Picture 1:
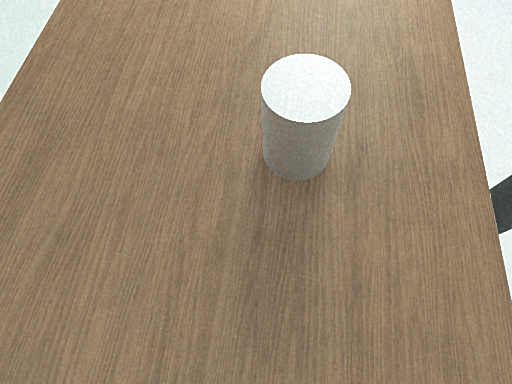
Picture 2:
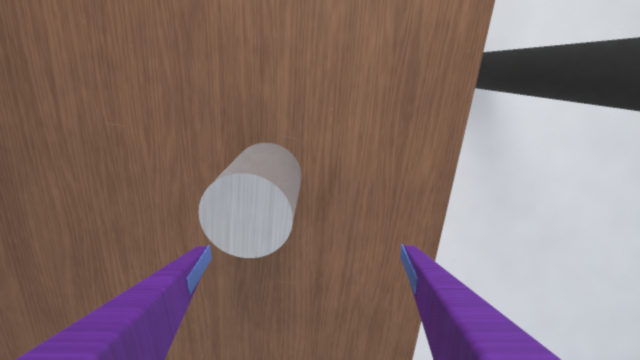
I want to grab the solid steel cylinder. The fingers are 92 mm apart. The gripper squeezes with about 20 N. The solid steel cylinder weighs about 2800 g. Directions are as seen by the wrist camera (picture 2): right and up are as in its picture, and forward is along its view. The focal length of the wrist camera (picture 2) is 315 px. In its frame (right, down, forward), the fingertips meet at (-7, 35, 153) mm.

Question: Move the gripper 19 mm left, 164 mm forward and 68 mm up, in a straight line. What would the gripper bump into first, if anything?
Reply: The solid steel cylinder

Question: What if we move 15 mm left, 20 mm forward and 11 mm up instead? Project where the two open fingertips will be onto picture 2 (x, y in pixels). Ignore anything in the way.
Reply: (195, 224) and (362, 223)

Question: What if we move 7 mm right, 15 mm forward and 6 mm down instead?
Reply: (233, 256) and (405, 255)

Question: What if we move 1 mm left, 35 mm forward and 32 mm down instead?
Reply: (230, 291) and (384, 291)

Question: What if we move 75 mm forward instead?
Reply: (246, 228) and (373, 227)

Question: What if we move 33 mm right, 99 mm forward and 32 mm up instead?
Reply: (294, 184) and (409, 183)

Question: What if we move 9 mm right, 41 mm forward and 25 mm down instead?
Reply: (248, 277) and (397, 277)

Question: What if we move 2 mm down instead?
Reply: (211, 255) and (400, 254)

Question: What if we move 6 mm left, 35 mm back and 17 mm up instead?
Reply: (162, 226) and (409, 225)
